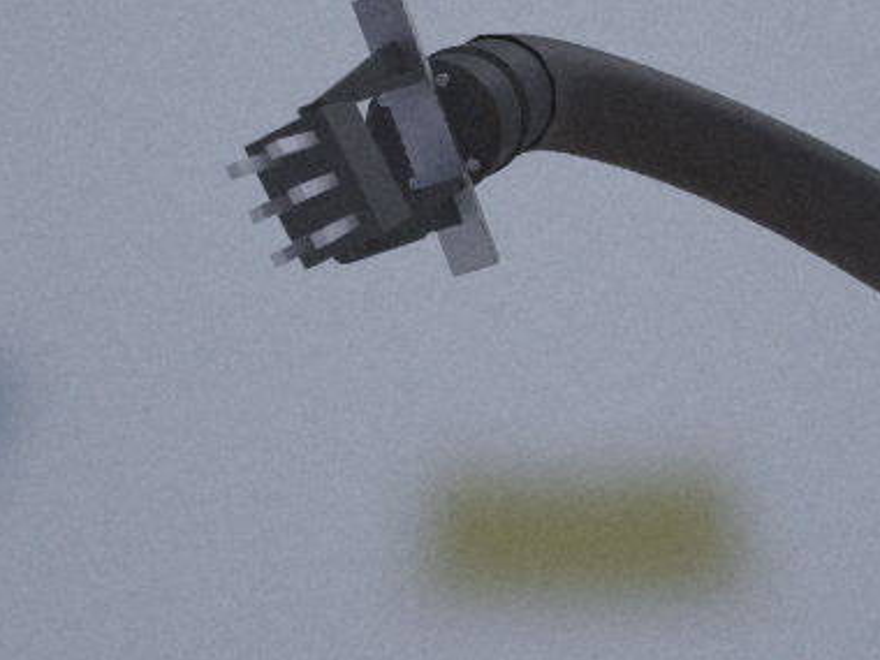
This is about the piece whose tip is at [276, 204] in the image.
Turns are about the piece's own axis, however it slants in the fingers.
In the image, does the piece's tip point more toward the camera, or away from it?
toward
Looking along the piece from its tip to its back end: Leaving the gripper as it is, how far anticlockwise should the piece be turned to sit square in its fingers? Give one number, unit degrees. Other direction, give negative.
-7
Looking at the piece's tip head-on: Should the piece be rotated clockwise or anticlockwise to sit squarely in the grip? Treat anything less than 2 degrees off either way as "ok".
clockwise
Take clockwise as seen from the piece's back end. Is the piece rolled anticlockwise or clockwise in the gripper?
clockwise
